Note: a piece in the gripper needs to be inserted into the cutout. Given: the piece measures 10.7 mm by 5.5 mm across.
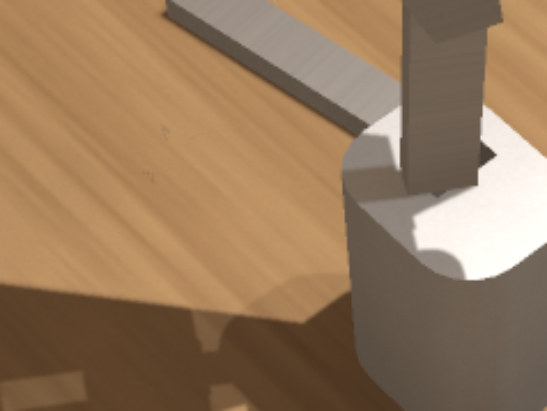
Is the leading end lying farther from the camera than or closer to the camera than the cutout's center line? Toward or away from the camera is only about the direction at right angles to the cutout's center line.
closer
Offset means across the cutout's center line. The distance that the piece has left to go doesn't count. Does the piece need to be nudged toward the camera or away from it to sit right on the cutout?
Away from it
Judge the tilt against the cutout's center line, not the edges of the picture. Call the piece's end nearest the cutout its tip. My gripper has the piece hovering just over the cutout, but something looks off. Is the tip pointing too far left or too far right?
Too far left.
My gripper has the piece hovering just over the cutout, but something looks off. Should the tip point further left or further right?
Further right.
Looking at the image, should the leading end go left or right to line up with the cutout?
right
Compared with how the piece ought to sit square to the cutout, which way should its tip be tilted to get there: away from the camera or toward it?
Toward it
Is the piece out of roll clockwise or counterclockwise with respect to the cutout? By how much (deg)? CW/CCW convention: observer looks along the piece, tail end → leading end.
clockwise, 30 degrees
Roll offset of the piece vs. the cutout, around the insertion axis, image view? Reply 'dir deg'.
cw 30
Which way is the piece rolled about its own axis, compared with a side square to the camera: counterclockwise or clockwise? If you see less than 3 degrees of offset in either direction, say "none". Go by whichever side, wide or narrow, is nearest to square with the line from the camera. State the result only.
counterclockwise
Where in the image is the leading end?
(438, 175)
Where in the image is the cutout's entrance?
(452, 162)
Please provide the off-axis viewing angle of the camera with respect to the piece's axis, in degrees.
35 degrees
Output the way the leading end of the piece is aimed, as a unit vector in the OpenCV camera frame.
[-0.05, 0.52, 0.85]
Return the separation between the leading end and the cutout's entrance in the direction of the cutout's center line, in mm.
0.4 mm
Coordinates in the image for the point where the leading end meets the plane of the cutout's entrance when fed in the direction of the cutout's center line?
(438, 177)
